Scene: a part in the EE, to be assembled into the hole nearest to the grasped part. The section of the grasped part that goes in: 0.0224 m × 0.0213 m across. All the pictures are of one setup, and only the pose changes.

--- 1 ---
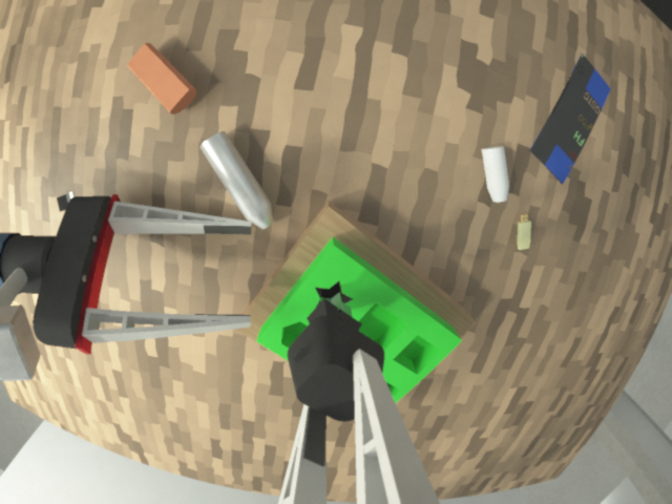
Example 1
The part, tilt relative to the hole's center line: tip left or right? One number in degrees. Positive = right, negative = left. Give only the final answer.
0
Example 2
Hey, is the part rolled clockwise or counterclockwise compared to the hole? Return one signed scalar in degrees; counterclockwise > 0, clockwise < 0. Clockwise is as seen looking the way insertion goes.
0
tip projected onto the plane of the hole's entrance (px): (333, 299)
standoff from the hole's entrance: 10.1 mm

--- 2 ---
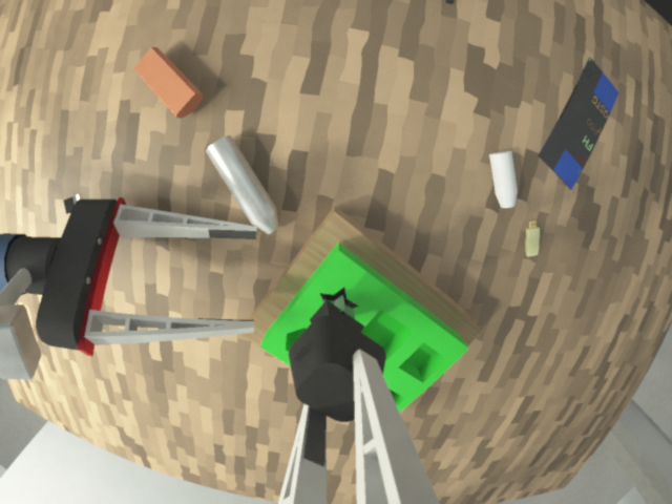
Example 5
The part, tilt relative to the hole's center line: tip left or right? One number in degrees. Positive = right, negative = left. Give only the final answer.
0
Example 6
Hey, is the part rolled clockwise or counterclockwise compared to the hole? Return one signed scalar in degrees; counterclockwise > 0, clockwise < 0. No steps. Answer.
0
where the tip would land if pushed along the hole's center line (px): (337, 305)
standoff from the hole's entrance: 5.5 mm

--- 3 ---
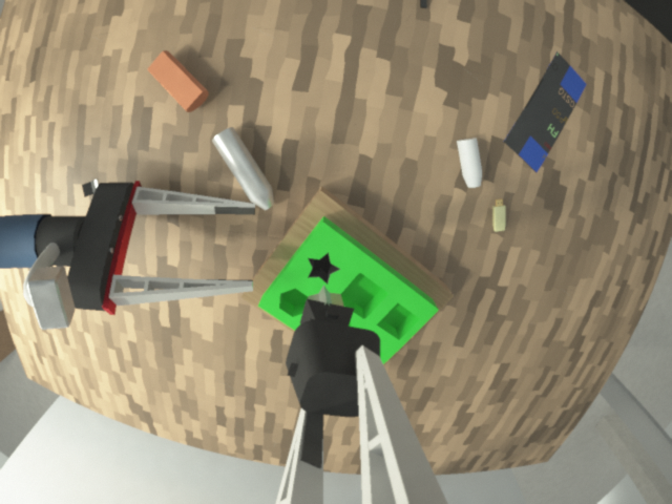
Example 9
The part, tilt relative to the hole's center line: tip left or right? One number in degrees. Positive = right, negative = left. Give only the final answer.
-6
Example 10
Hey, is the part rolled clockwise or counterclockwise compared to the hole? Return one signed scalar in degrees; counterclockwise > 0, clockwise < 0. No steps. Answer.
21
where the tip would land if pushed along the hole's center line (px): (326, 267)
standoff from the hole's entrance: 57.4 mm

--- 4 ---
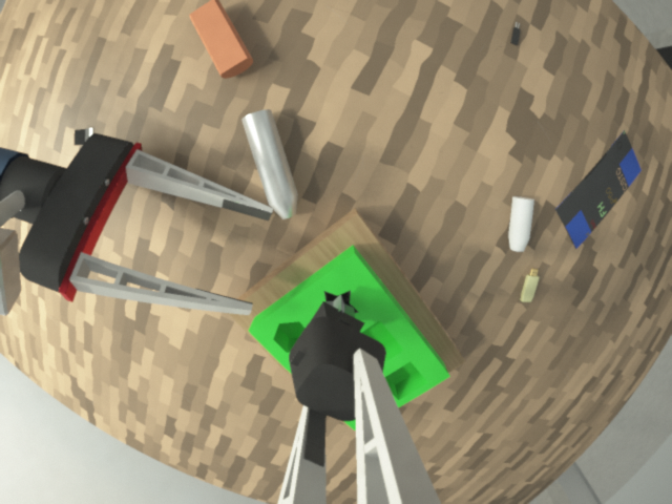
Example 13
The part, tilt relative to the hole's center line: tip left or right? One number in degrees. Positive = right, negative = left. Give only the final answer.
0
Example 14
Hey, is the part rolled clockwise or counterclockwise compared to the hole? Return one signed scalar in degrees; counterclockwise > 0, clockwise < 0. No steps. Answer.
22
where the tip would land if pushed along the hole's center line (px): (337, 307)
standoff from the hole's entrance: 1.7 mm

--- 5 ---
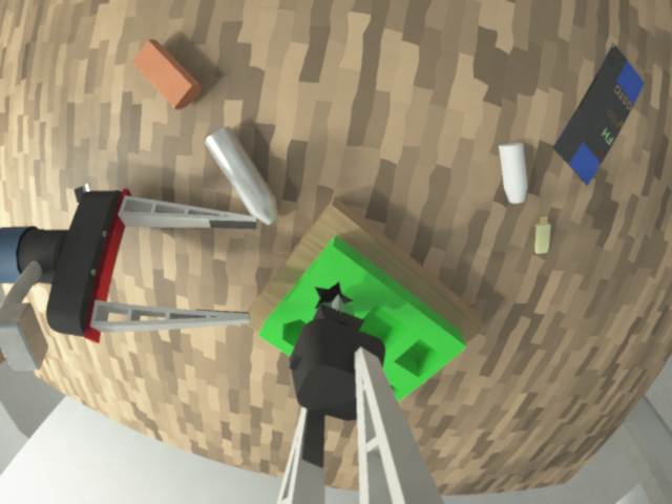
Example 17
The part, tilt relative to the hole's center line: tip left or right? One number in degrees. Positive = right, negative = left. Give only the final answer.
-4
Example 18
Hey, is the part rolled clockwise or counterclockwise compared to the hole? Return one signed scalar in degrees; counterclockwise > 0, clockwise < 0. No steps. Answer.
15
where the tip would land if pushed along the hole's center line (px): (337, 303)
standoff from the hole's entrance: 7.5 mm

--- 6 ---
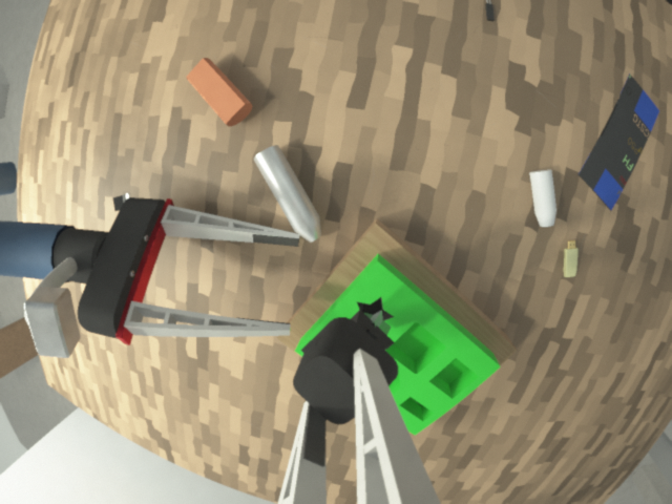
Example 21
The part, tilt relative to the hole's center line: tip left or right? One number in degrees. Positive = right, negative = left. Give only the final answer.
11
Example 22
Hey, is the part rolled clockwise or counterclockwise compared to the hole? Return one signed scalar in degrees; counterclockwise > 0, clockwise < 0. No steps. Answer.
-1
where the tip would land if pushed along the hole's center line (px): (375, 317)
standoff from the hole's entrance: 10.0 mm
